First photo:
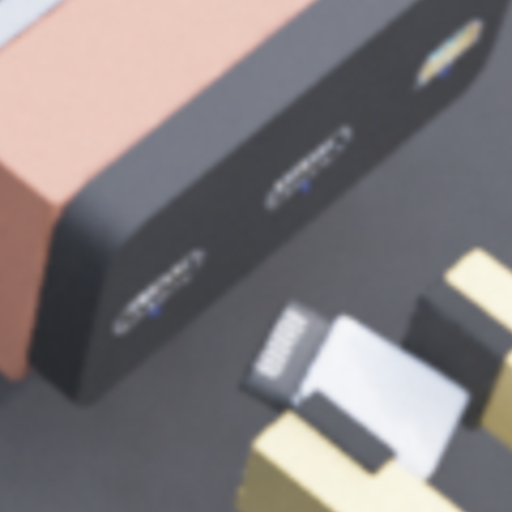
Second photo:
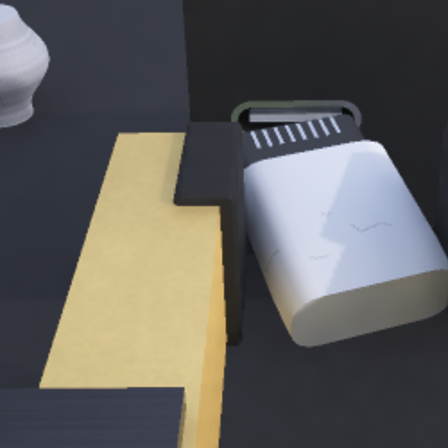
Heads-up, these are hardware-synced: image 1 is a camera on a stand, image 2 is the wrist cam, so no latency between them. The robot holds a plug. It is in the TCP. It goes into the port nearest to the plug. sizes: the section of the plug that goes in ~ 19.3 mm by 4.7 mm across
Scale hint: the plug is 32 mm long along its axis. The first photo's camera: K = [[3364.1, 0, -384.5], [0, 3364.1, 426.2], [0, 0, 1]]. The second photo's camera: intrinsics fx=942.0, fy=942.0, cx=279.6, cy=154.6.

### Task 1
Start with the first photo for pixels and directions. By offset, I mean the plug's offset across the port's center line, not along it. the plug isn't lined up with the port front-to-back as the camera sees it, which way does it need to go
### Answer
back, away from the camera
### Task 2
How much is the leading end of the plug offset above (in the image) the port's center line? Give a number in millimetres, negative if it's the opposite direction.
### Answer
4
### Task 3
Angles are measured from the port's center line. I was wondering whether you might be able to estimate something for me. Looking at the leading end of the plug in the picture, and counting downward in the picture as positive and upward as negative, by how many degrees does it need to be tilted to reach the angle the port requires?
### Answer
-8°
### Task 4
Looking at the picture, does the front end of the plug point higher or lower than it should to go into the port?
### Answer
lower
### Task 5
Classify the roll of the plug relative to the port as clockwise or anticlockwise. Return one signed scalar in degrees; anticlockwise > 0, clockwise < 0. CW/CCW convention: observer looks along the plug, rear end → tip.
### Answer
0
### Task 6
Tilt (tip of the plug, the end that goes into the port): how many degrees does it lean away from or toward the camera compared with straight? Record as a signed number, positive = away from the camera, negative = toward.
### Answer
-20°
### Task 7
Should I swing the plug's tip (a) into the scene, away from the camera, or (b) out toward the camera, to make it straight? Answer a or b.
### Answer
a
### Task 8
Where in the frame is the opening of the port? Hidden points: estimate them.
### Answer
(158, 291)
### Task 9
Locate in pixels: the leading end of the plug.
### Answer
(264, 343)
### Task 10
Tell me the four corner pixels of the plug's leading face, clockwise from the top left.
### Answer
(292, 294), (245, 379), (235, 392), (282, 308)
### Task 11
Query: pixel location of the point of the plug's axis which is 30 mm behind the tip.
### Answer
(423, 438)
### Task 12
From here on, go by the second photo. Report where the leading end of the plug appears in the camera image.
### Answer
(290, 135)
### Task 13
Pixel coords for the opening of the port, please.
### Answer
(296, 120)
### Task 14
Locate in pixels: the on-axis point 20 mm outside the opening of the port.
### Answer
(298, 182)
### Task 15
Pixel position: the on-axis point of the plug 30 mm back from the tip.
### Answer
(367, 292)
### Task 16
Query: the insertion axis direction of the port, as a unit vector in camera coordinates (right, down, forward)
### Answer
[0.00, -0.50, 0.87]
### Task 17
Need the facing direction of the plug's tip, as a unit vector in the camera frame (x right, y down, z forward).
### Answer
[-0.30, -0.64, 0.70]
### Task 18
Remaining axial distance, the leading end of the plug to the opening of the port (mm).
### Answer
22 mm
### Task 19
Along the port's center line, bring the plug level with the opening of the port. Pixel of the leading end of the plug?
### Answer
(289, 70)
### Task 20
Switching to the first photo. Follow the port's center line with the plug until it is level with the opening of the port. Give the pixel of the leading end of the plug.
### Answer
(162, 263)
